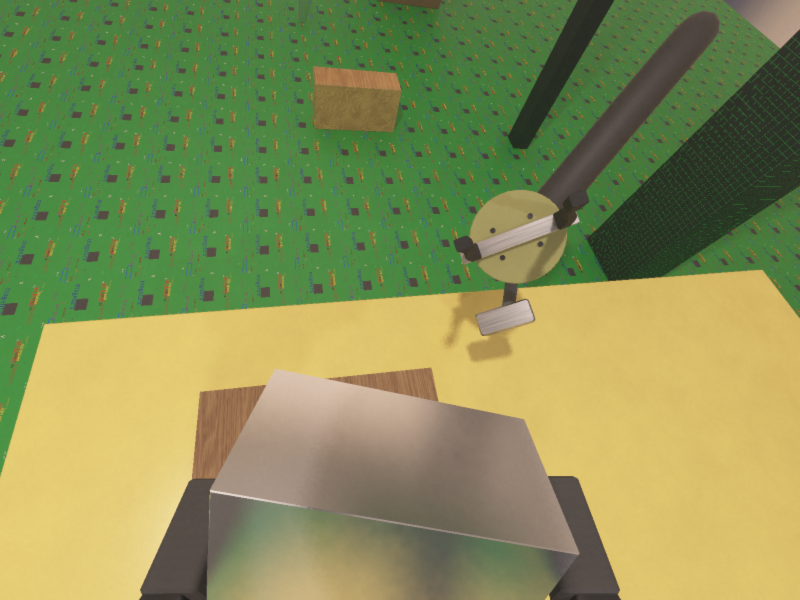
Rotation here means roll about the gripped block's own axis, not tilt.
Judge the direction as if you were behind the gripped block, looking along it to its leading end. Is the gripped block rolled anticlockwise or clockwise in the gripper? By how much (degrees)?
15.0° clockwise
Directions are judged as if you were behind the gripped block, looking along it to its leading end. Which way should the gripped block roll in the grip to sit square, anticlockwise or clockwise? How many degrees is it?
15.0° anticlockwise
